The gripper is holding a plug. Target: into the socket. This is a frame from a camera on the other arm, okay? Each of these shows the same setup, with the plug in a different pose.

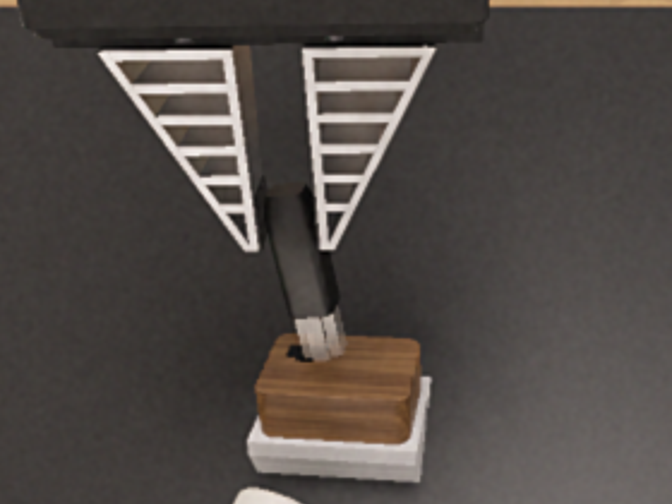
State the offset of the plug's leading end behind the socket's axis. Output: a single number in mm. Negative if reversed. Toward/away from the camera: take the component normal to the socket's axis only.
-6
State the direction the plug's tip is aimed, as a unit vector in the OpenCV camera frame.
[0.15, 0.86, 0.48]
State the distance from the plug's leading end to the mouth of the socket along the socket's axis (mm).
3

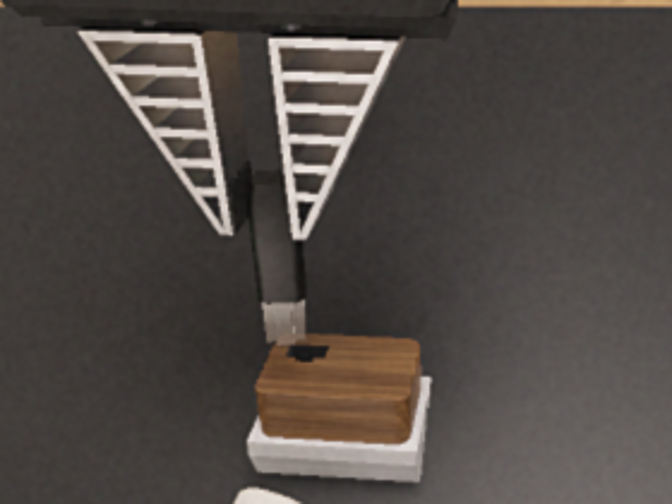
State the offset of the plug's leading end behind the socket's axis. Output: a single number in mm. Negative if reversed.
+3
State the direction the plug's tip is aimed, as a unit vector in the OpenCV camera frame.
[0.00, 0.84, 0.54]
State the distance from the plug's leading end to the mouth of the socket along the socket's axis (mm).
5

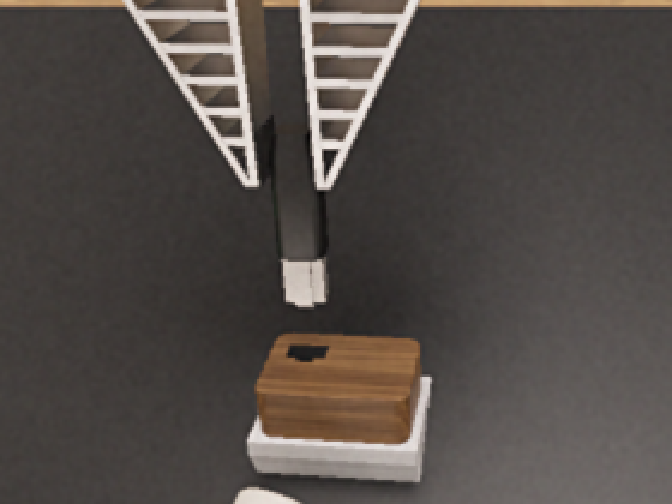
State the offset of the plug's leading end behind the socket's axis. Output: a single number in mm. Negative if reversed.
+5
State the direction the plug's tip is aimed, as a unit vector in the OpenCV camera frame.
[0.01, 0.88, 0.48]
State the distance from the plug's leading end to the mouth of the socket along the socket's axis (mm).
16

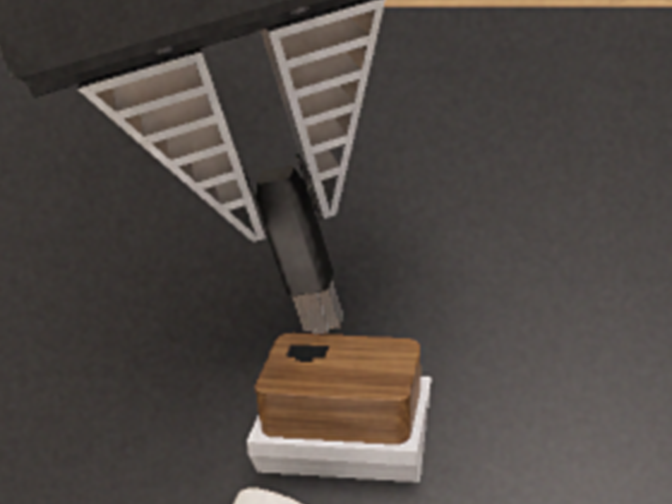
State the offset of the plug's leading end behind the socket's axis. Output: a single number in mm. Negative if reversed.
+13
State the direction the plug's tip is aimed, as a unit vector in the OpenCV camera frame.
[0.21, 0.83, 0.52]
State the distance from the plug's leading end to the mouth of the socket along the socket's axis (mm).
1

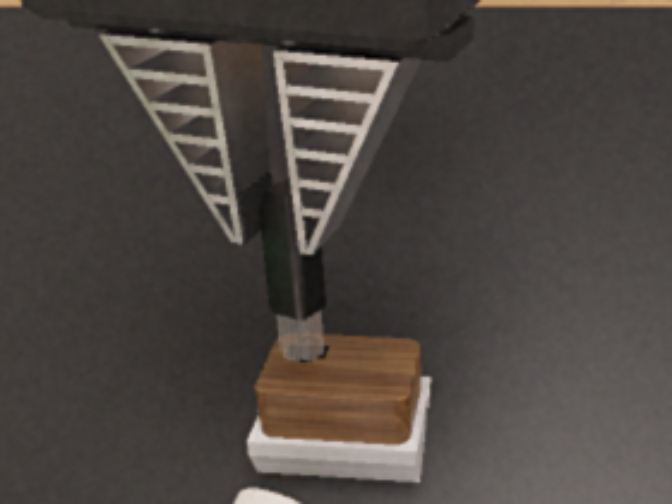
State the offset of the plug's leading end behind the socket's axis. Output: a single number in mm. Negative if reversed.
-4
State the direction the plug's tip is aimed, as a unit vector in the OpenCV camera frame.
[0.01, 0.88, 0.48]
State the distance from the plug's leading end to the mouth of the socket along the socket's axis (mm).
2

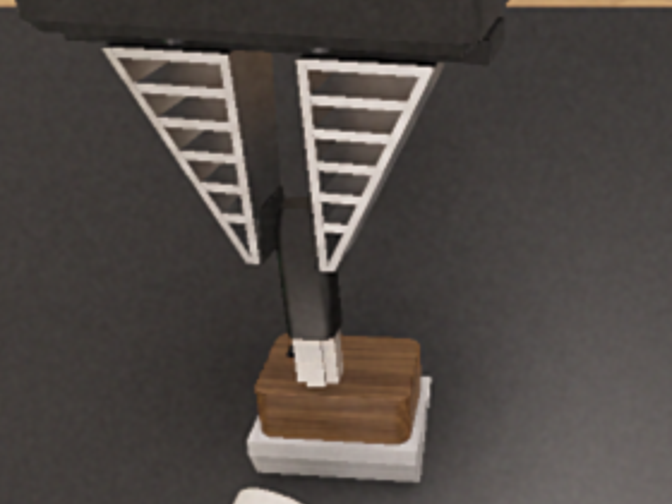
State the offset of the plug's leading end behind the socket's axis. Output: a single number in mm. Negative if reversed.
-21
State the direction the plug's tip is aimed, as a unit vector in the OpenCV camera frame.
[0.05, 0.89, 0.45]
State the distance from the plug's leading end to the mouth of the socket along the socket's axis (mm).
5

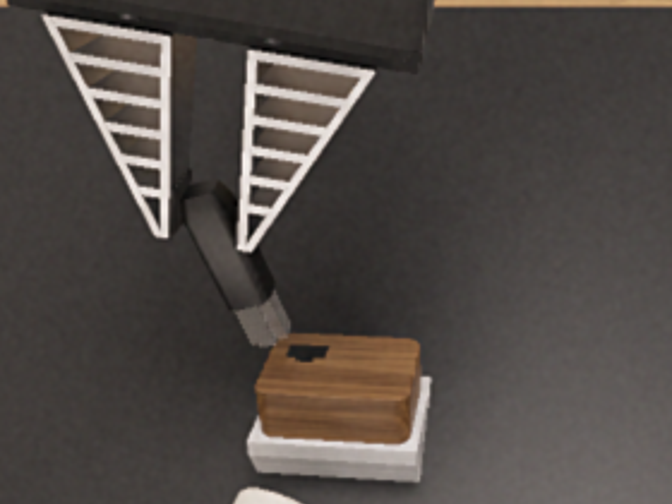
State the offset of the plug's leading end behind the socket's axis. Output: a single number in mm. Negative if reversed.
+5
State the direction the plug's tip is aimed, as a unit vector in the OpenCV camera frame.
[0.29, 0.79, 0.55]
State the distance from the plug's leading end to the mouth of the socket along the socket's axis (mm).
4
